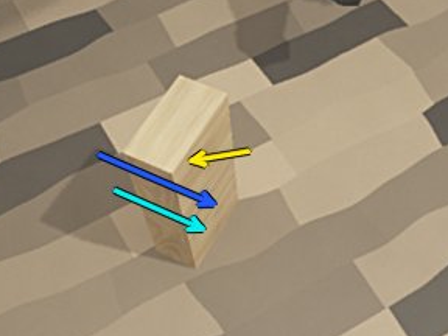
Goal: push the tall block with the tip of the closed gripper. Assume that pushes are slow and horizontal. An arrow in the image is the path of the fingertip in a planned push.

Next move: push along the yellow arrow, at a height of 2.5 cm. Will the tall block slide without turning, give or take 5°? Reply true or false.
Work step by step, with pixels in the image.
The push goes from [248, 151] to [191, 160].
In the image, it goes mostly left.
The center of mass is at [188, 180]. Projected to the push's height, it's at [192, 199].
The push's line passes above the center of mass.
Pushing left, above the center of mass, turns it counterclockwise.
Answer: false
